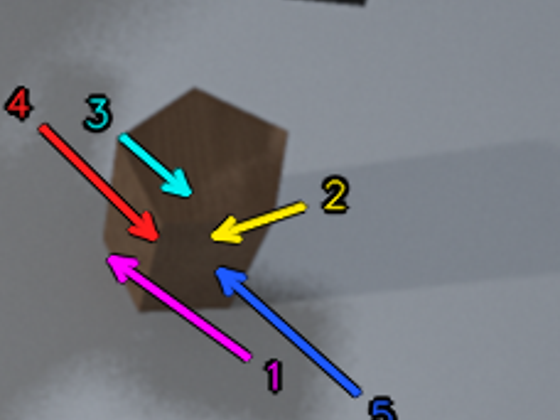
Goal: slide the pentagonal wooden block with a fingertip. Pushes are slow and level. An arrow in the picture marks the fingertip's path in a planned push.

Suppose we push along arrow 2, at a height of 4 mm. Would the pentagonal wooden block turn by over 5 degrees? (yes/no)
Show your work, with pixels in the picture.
The push goes from [301, 206] to [216, 235].
In the picture, it goes mostly left.
The center of mass is at [190, 211]. Projected to the push's height, it's at [178, 248].
The push's line passes through the center of mass.
Pushing left, through the center of mass, slides it with almost no turn.
Answer: no
